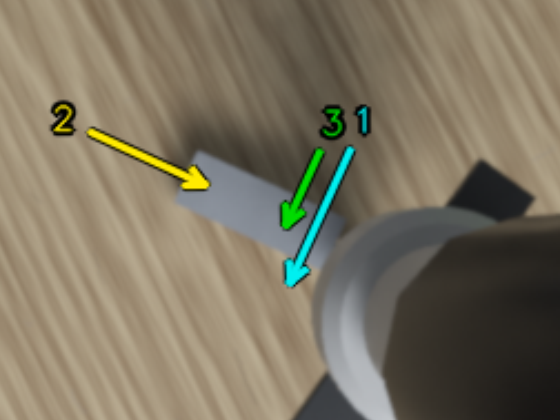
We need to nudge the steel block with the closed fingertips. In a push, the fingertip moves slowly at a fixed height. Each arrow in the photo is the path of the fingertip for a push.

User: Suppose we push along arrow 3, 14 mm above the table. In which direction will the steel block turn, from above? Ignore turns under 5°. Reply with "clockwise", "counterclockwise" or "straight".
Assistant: clockwise
